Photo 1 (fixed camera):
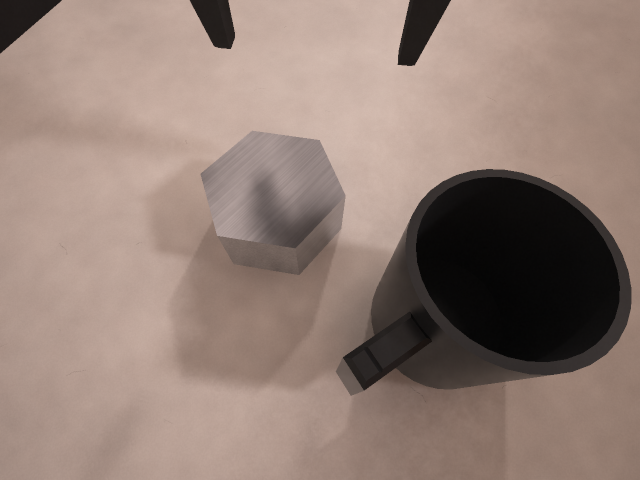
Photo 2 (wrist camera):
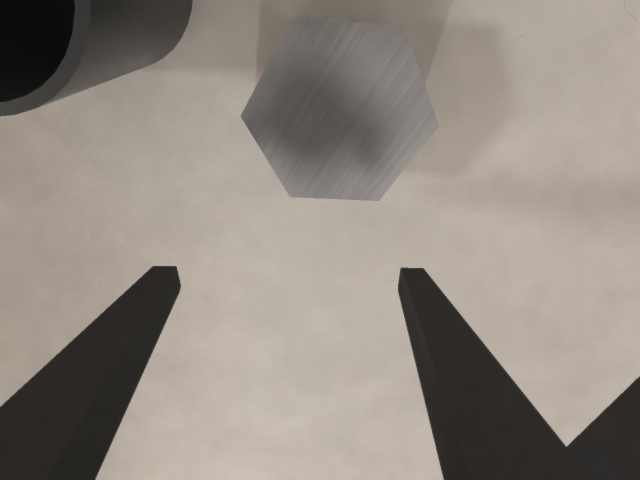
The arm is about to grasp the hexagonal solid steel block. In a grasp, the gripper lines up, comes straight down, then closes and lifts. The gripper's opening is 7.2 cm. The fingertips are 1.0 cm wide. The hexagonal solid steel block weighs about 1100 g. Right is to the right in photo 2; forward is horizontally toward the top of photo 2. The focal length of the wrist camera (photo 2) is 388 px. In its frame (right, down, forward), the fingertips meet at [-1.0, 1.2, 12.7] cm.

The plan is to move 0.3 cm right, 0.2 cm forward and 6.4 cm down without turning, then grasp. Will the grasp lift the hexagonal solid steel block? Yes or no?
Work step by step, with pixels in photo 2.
Open fingertips: [227, 188] and [382, 189]
Their height above the table: 2.4 cm
Way in: clear.
The fingers overlap it by 1.3 cm from their tips.
They only catch its edge, so the first finger pushes it aside.
Answer: No

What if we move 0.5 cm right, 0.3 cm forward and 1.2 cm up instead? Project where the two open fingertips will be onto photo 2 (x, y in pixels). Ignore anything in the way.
[180, 290] and [422, 291]

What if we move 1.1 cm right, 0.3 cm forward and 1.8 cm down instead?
[224, 240] and [422, 241]

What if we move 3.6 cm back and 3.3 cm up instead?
[166, 439] and [404, 440]

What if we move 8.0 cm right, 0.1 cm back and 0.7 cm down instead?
[417, 265] and [626, 267]
